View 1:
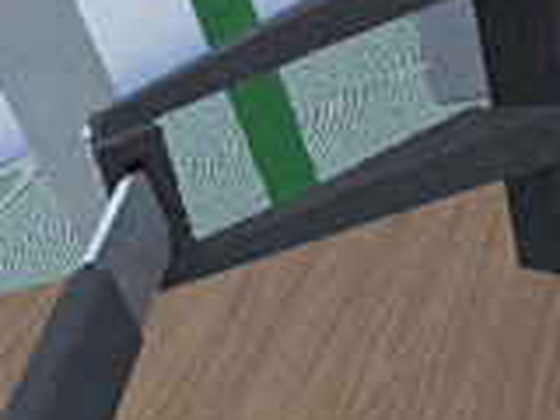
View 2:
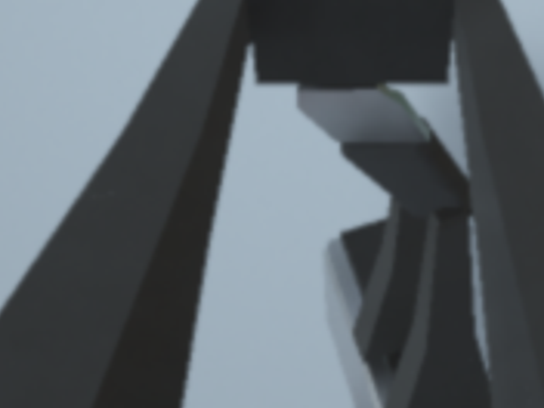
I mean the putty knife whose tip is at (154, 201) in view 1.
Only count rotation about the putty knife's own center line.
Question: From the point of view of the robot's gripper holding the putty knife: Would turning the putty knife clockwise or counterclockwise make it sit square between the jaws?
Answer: clockwise
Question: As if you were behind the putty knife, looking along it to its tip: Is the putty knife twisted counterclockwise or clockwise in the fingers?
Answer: counterclockwise
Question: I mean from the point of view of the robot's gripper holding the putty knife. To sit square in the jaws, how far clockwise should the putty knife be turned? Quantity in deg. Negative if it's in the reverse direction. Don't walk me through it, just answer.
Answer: +28
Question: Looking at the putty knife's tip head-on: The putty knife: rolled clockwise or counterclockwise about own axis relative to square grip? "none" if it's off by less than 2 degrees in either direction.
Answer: clockwise
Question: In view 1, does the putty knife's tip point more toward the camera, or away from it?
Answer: away
